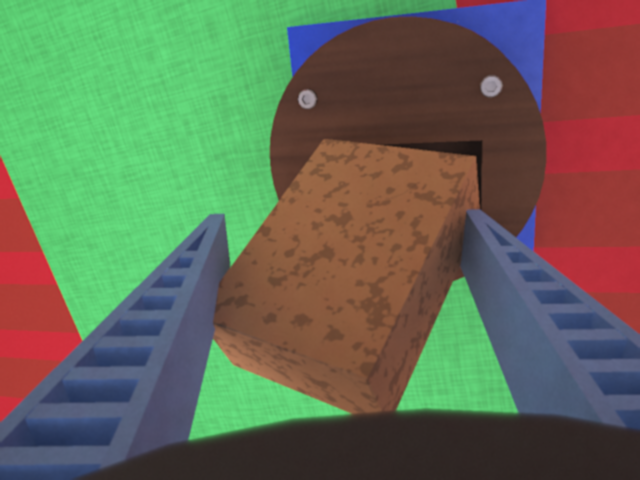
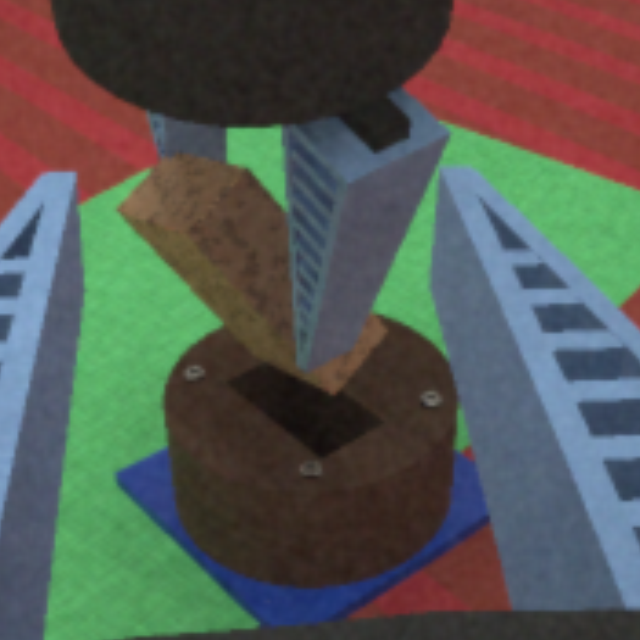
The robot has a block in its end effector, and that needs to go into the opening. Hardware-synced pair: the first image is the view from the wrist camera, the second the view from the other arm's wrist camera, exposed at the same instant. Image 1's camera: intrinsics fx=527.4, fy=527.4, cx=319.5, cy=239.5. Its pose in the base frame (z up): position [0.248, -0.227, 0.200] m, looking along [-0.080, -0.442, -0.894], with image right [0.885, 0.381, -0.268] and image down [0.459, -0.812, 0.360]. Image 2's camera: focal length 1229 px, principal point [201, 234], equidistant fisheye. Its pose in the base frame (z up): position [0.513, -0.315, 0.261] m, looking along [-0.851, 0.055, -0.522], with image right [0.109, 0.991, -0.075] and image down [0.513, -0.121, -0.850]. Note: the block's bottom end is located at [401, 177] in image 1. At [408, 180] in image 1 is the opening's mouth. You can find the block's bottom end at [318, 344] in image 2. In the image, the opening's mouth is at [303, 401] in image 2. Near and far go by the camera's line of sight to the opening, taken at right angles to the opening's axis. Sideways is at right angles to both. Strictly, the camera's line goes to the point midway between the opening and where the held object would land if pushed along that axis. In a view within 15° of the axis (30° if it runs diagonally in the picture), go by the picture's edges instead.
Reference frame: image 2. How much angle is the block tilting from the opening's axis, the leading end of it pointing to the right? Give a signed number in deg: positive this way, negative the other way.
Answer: 33
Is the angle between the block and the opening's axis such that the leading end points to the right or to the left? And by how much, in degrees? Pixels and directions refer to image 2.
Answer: Right, 33°
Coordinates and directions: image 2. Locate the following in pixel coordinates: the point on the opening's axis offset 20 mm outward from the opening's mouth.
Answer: [301, 344]
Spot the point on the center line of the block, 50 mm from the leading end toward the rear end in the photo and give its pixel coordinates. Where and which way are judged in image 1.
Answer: [315, 325]
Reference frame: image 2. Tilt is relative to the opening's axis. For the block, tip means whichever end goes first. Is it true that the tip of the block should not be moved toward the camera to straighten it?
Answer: No
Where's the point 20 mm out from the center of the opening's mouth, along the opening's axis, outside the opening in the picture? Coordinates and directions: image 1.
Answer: [399, 199]
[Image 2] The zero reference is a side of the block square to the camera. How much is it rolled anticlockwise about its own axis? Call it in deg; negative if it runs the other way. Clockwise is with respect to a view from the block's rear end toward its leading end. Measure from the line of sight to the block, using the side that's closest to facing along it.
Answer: 14
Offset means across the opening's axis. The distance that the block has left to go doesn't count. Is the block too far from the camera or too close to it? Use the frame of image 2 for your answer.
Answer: Too far from the camera, by 3 mm.
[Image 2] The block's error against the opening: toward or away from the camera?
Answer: Away
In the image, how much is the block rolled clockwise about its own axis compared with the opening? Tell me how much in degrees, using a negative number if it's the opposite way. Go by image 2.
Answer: 1
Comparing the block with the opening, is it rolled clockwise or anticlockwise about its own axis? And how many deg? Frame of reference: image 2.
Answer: Clockwise, 1°
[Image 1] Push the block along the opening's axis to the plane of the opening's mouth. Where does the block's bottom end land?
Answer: [408, 162]
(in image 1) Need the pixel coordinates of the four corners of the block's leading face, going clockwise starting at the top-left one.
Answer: [324, 138], [476, 155], [480, 218], [343, 194]
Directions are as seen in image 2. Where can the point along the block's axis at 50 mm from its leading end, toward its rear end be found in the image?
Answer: [207, 221]
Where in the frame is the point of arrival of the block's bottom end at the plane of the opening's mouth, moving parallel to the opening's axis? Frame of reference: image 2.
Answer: [319, 394]
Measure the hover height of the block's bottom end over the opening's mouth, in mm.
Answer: 18 mm
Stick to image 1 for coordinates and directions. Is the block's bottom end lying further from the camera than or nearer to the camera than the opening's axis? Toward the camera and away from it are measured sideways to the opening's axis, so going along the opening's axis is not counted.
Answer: Nearer
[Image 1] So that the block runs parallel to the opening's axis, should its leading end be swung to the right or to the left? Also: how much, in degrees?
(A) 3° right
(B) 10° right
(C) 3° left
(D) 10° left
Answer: C
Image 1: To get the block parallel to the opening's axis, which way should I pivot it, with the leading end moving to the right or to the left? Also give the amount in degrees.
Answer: Left, 3°
